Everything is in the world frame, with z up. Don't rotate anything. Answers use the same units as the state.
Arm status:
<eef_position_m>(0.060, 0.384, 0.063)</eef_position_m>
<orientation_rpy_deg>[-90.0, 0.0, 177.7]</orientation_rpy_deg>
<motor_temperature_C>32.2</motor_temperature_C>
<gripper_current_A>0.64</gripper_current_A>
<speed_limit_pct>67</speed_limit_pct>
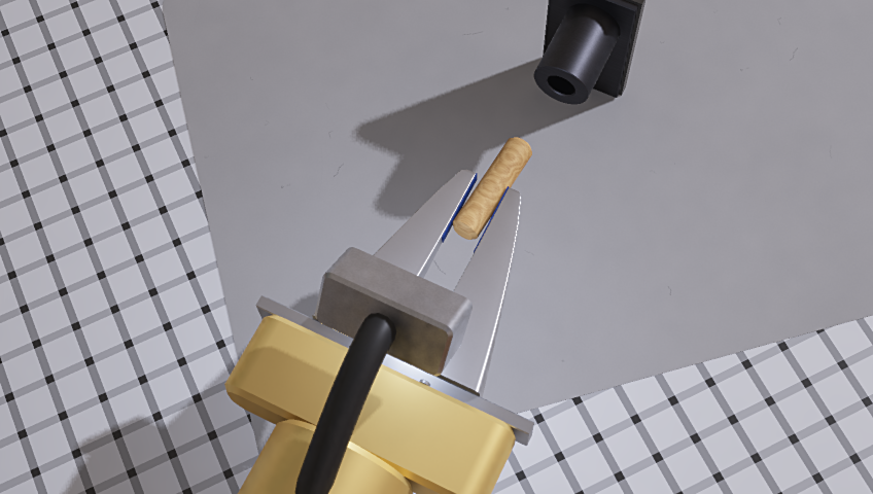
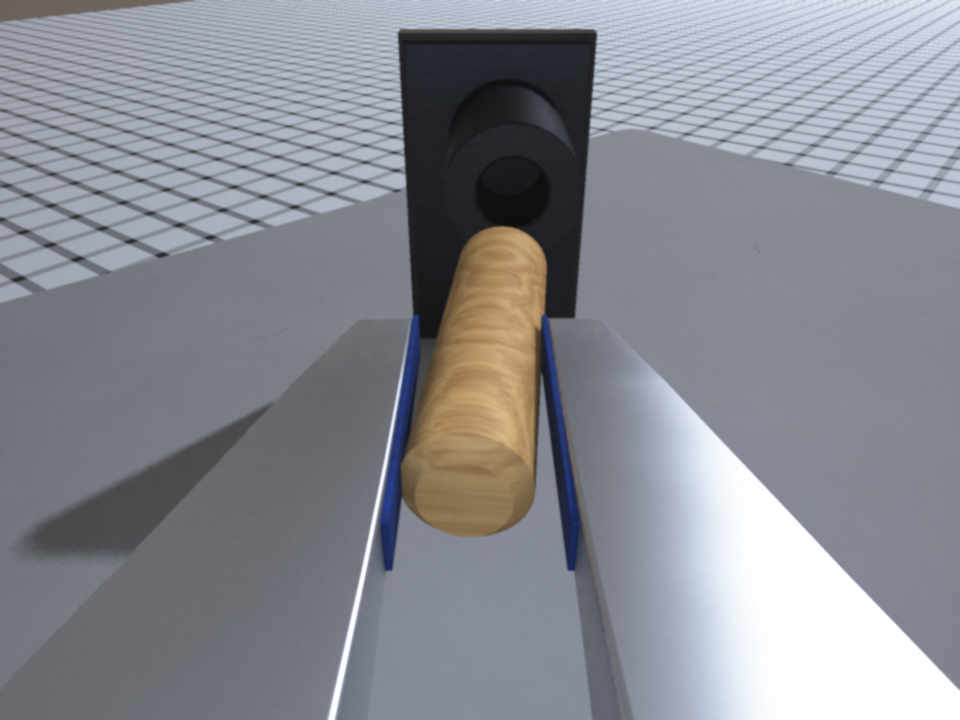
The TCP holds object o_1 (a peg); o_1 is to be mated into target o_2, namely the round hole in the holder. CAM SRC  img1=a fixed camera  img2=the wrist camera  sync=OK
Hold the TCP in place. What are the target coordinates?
(0.060, 0.384, 0.063)
